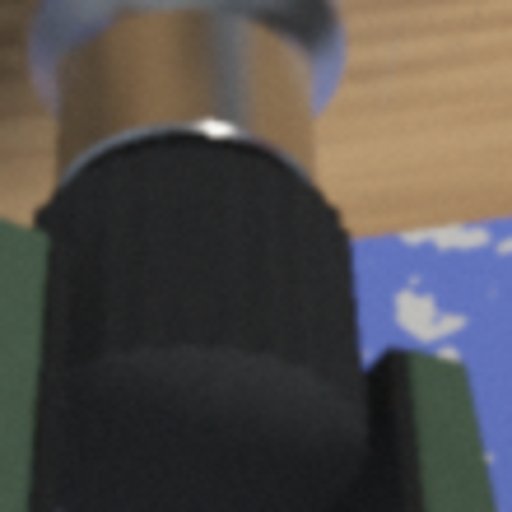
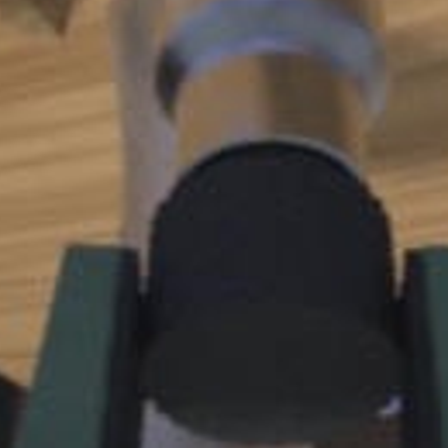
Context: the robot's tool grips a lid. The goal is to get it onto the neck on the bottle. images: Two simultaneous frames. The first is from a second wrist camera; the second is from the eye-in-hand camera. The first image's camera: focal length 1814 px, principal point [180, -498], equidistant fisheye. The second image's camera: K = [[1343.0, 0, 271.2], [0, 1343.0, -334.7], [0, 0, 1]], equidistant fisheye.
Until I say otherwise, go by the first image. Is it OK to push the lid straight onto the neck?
Yes. It's lined up and straight, so slide it straight on.
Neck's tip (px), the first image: [186, 219]
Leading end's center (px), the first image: [187, 259]
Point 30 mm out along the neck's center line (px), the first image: [187, 504]
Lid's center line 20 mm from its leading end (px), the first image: [186, 448]
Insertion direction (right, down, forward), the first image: [0.00, -0.42, 0.91]
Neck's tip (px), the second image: [270, 205]
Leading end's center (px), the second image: [270, 237]
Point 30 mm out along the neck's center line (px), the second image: [270, 415]
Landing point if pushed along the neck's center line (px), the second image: [270, 206]
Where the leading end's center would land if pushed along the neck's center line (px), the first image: [187, 217]
